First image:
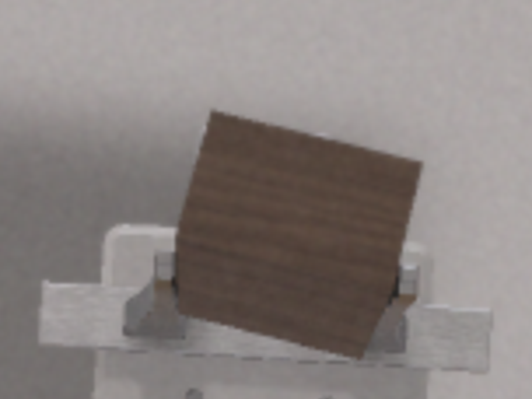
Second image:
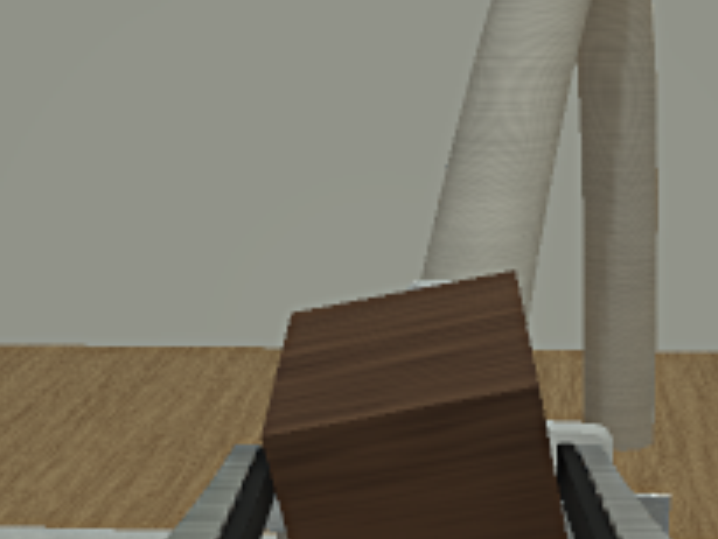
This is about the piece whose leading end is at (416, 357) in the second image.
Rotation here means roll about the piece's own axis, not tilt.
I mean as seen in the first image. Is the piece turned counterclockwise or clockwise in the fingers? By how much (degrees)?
clockwise, 11°

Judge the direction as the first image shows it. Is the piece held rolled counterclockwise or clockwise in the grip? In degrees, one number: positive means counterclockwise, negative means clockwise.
-11

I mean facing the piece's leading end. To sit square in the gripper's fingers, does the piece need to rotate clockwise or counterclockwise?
counterclockwise

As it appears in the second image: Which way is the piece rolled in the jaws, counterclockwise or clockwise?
counterclockwise
